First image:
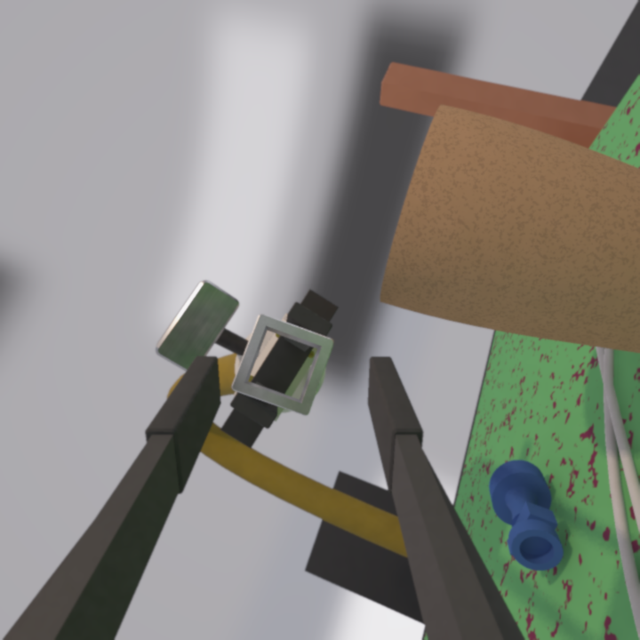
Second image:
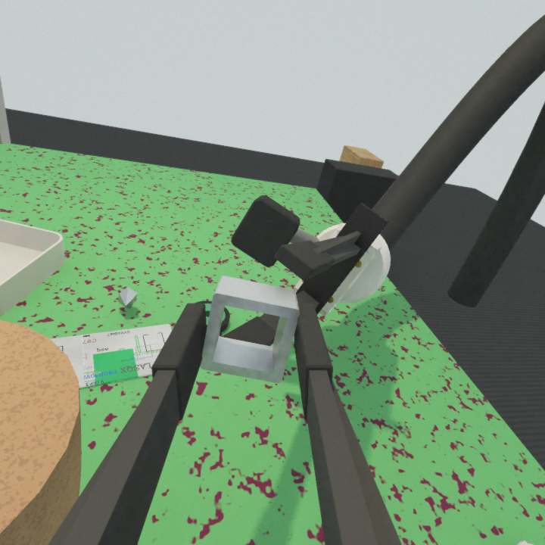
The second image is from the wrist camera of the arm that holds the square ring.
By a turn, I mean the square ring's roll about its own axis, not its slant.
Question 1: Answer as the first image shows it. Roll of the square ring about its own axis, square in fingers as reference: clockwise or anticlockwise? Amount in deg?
12° anticlockwise
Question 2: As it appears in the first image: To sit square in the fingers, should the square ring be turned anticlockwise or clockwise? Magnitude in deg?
12° clockwise
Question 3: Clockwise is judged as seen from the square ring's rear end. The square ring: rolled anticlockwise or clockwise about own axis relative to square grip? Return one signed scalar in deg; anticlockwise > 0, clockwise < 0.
-12
